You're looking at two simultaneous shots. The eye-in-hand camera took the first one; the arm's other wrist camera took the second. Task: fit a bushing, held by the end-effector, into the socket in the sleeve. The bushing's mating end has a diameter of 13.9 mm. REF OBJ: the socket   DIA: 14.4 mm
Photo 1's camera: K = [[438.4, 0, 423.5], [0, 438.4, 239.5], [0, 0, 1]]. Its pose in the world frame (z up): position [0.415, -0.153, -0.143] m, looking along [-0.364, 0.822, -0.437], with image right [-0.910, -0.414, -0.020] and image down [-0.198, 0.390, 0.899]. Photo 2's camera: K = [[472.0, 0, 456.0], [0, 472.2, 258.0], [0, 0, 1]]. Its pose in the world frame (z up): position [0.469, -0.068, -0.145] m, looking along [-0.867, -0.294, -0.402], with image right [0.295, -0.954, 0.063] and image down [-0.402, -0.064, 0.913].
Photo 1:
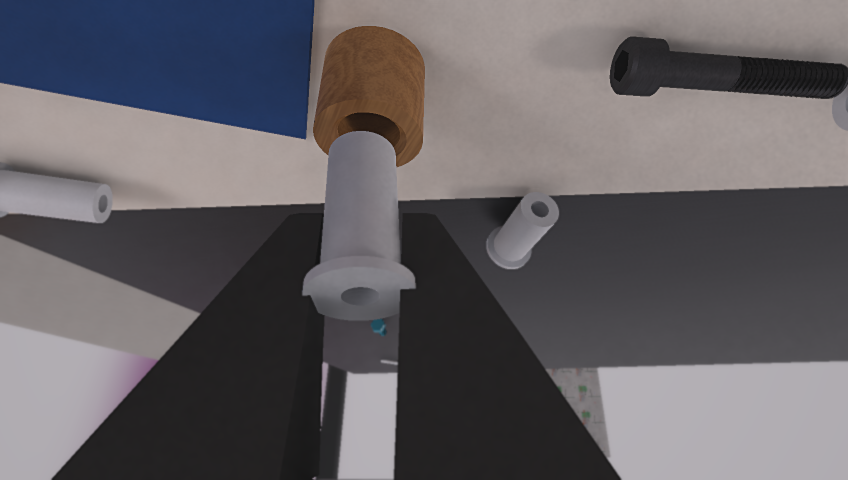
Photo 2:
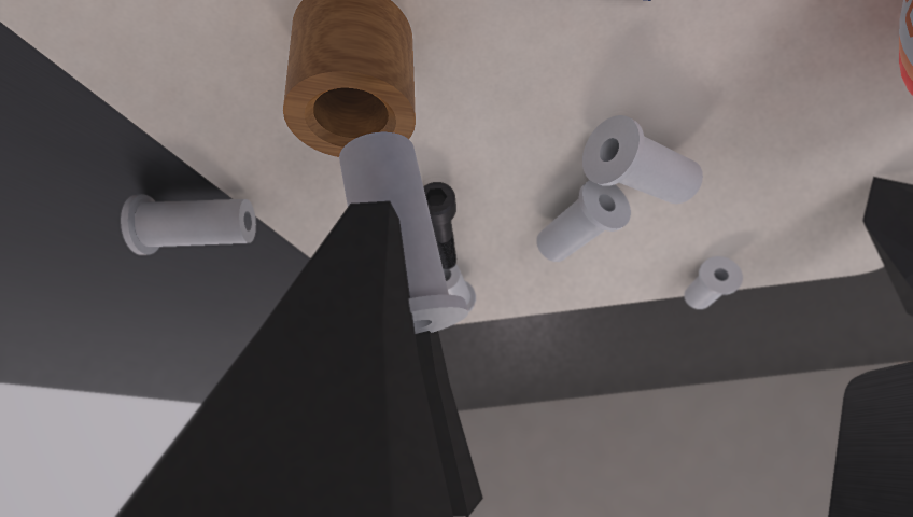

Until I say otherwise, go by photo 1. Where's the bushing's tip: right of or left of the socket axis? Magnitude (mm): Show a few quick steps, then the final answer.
Tip at (362, 156), socket at (368, 138)
Gap along the axis ≈ 9.0 mm
Pushed straight in, it lands at (365, 123)
Its miss has a component of 4.3 px left
Scale that way ≈ 4.52 px/mm
Offset = 4.3 / 4.52 = 1.0 mm
=> Left, 1.0 mm
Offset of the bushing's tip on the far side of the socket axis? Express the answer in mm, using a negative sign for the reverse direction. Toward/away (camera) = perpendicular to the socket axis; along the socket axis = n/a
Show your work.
Photo 1: tip at (362, 156), socket at (368, 138)
Photo 2: tip at (377, 155), socket at (351, 120)
Let g be the gap along the axis, d the offset away from photo 1's camera, and s the offset to the right in photo 1
s ≈ -1.0 mm
In photo 1 it looks 3.8 mm out along the axis: 0.78 g + 0.62 d = 3.8
In photo 2 it looks 5.0 mm across the axis (right is positive): -0.99 d + 0.17 s = 5.0
Solving: g = 9.0 mm, d = -5.2 mm
=> -5.2
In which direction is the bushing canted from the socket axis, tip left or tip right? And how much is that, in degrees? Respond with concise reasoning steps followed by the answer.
Tip at (362, 156)
30 mm back along its center line: (360, 281)
If it were straight, that would be at (348, 292)
The difference has a component of 10.6 px right
At about 5.77 px/mm, that's 10.6 / 5.77 = 1.8 mm
Its rear end leans asin(1.8 / 30) = 3° that way, so its tip points left
=> Left, 3 deg
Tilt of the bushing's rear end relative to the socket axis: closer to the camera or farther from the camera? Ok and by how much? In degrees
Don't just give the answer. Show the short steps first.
If it were straight, the bushing would be seen about 54° from end-on
It's seen about 44° from end-on
Its rear end leans 54 - 44 = 10° closer to the camera, so its tip points farther from the camera
=> Closer, 10 deg
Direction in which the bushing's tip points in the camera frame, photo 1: [-0.07, -0.82, 0.57]
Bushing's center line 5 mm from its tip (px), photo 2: (382, 178)
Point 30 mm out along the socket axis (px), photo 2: (346, 262)
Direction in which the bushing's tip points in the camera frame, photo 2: [-0.23, -0.92, 0.33]
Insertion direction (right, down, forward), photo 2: [-0.06, -0.91, 0.40]
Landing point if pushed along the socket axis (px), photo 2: (377, 117)
